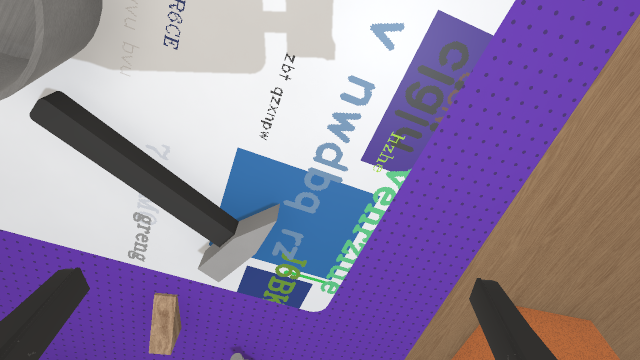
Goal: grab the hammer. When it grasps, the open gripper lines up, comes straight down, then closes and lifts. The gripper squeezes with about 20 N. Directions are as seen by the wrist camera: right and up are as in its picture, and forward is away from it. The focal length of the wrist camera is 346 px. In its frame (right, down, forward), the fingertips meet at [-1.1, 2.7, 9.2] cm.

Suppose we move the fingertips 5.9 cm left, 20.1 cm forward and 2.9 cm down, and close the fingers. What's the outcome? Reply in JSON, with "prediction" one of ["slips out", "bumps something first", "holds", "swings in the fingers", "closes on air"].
{"prediction": "holds"}

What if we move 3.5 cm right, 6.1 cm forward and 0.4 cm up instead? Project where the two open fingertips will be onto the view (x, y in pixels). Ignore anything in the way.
[258, 230] and [491, 237]

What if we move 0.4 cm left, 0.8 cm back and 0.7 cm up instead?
[45, 260] and [470, 271]

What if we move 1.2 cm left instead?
[41, 277] and [427, 288]

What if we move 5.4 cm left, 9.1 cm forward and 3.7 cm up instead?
[99, 158] and [294, 163]

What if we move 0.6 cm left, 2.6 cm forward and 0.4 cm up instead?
[121, 243] and [422, 251]

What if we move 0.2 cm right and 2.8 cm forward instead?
[145, 255] and [442, 263]

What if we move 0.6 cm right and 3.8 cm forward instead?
[169, 249] and [443, 256]
